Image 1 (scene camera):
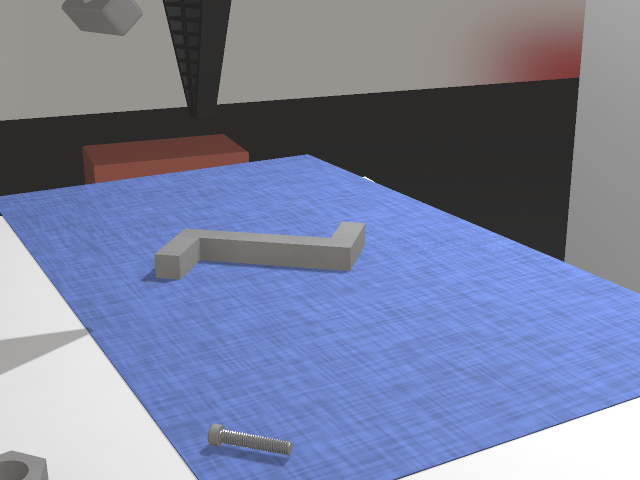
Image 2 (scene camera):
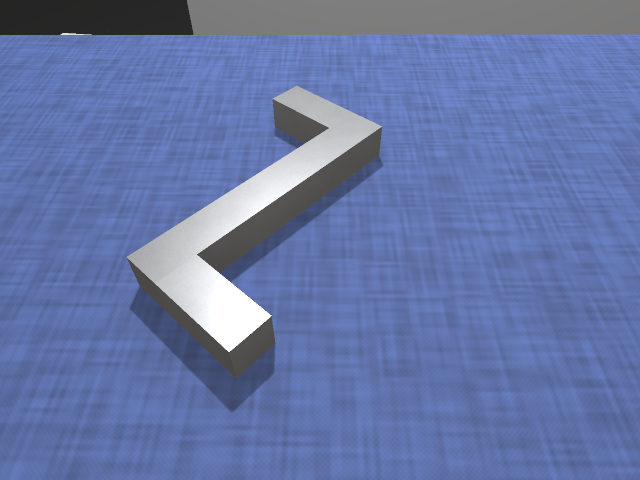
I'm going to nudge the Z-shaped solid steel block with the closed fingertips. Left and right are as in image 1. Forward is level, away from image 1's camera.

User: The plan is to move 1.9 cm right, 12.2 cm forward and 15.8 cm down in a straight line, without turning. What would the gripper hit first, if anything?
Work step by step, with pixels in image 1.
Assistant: Path of the gripper's tip: [202, 116] to [246, 257]
Height above the table: 14.8 cm to -1.0 cm
After 16.2 cm, a finger hits the Z-shaped solid steel block at [235, 237].
Answer: The Z-shaped solid steel block
